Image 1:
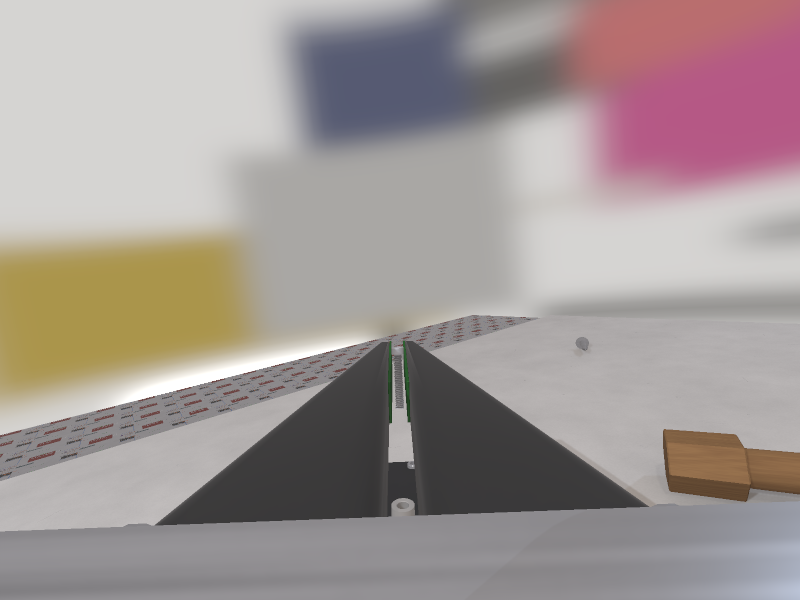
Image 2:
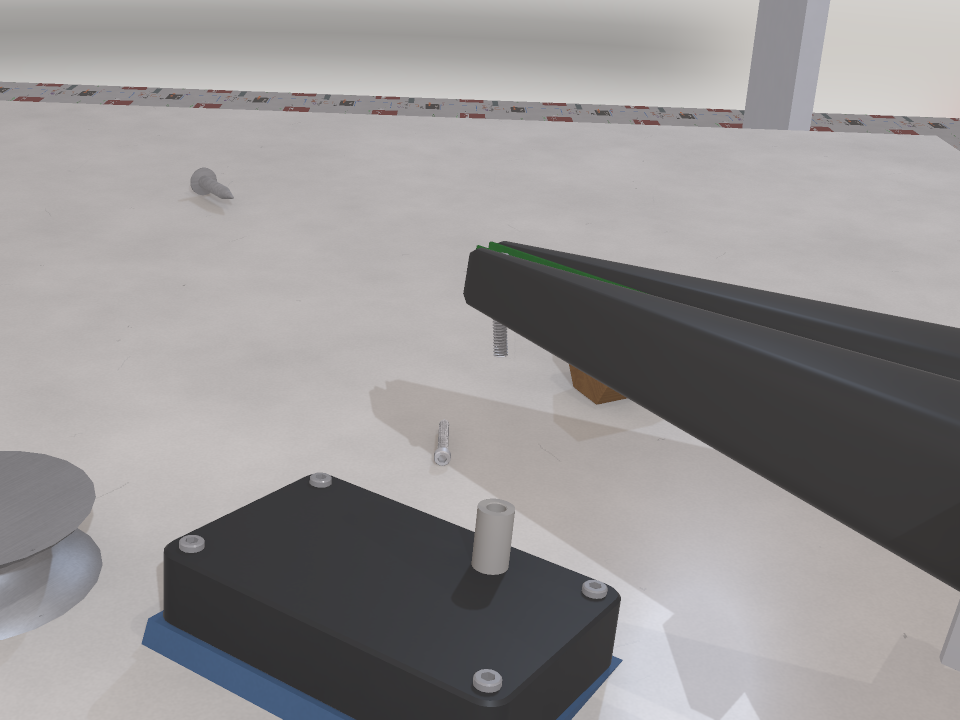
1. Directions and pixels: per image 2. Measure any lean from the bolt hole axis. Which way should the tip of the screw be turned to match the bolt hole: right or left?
Left
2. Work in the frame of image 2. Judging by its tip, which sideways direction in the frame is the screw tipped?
Right
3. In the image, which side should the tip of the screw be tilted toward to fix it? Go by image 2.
Left
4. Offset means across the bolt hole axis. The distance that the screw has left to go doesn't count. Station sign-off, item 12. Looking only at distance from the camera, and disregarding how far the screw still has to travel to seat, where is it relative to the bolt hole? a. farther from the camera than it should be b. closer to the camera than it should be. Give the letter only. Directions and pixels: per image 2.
a
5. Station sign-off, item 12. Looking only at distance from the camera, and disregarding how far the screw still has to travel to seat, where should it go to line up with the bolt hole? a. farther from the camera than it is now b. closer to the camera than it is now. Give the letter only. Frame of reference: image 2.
b
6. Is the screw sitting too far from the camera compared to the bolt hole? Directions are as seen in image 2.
Yes
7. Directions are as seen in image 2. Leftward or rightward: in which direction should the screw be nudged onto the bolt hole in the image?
Rightward
